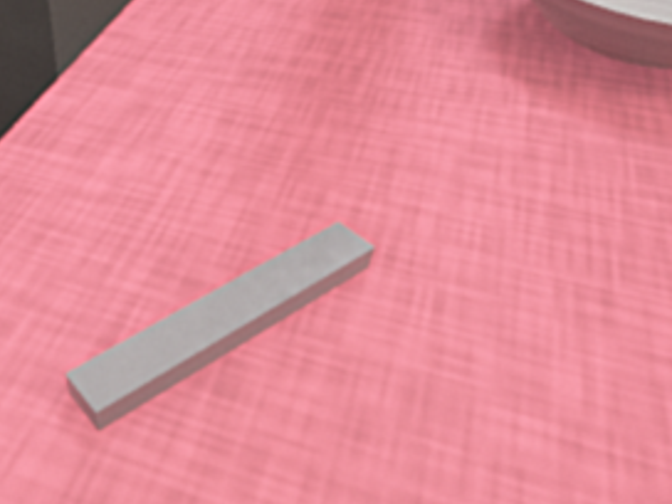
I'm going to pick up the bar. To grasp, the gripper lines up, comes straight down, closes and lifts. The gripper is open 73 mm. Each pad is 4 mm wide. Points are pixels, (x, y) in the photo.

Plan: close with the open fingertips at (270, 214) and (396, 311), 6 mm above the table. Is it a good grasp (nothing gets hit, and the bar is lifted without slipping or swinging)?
Yes.
